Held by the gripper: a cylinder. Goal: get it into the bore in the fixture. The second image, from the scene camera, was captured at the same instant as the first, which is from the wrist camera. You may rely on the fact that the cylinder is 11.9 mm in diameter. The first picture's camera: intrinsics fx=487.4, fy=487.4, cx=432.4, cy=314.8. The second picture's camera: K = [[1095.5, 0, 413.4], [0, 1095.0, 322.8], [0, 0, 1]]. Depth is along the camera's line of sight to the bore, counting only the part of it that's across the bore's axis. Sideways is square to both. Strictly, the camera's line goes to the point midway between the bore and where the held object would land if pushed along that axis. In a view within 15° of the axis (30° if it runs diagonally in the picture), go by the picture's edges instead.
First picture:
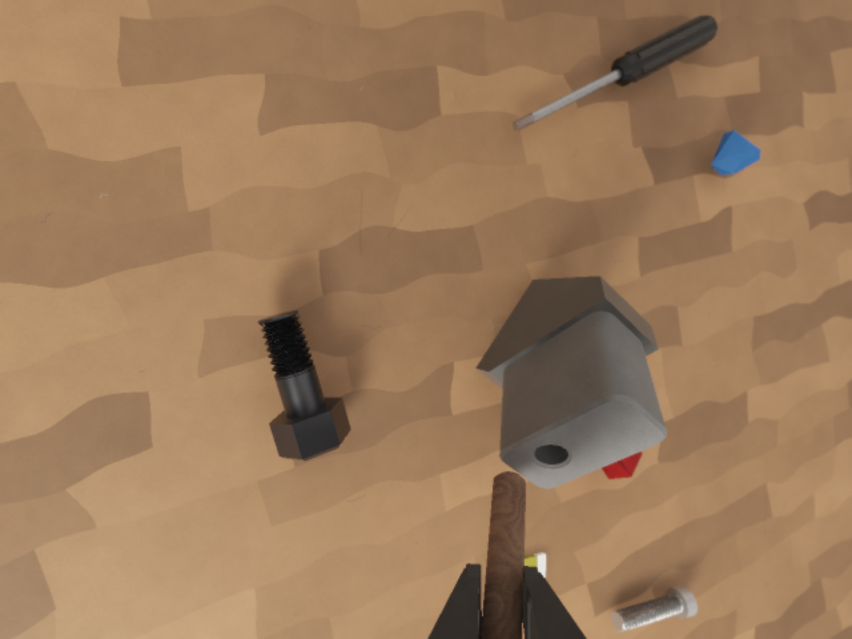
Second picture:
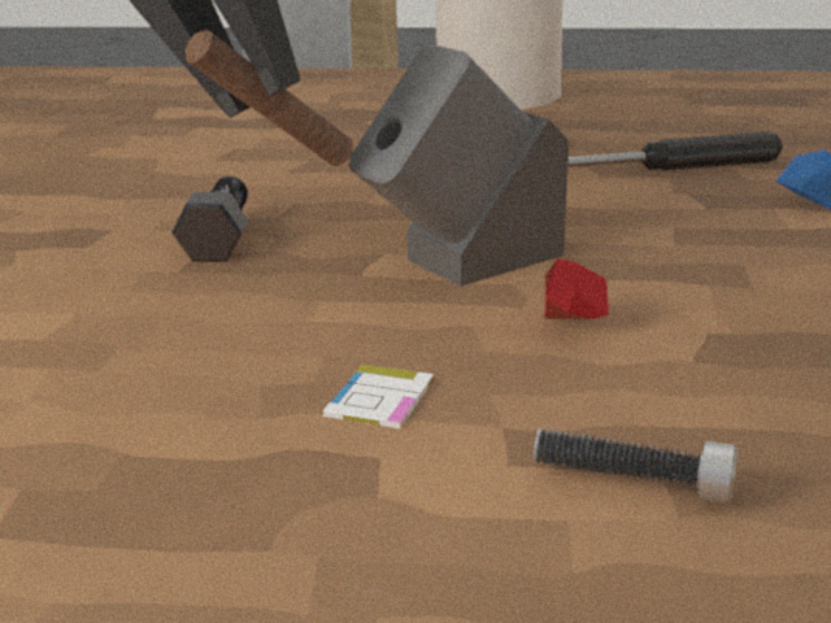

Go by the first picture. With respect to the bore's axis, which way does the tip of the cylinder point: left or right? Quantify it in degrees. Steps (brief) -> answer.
Tip at (509, 477)
50 mm back along its center line: (501, 632)
If it were straight, that would be at (505, 629)
The difference has a component of 4.6 px left
At about 3.51 px/mm, that's 4.6 / 3.51 = 1.3 mm
Its rear end leans asin(1.3 / 50) = 1° that way, so its tip points right
Answer: 1 degree right

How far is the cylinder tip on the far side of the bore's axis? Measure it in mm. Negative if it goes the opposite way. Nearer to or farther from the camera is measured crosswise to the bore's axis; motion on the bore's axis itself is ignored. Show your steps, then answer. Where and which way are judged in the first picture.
The first picture: tip at (509, 477), bore at (551, 457)
The second picture: tip at (343, 153), bore at (386, 133)
Let g be the gap along the axis, d the offset away from the first picture's camera, and s the offset to the right in the first picture
s ≈ -15.0 mm
In the first picture it looks 7.5 mm out along the axis: 0.81 g + 0.59 d + 0.03 s = 7.5
In the second picture it looks 6.8 mm out along the axis: 0.82 g - 0.5 d - 0.27 s = 6.8
Solving: g = 6.3 mm, d = 4.8 mm
Answer: +4.8

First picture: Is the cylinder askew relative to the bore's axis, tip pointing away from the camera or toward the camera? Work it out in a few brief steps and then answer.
If it were straight, the cylinder would be seen about 56° from end-on
It's seen about 59° from end-on
Its rear end leans 59 - 56 = 3° away from the camera, so its tip points toward the camera
Answer: Toward
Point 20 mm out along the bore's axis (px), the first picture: (554, 507)
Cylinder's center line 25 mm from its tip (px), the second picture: (295, 118)
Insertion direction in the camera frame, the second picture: [0.60, 0.43, 0.67]
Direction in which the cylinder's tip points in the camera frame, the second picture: [0.62, 0.39, 0.68]
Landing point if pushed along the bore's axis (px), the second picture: (355, 163)
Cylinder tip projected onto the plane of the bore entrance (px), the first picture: (510, 463)
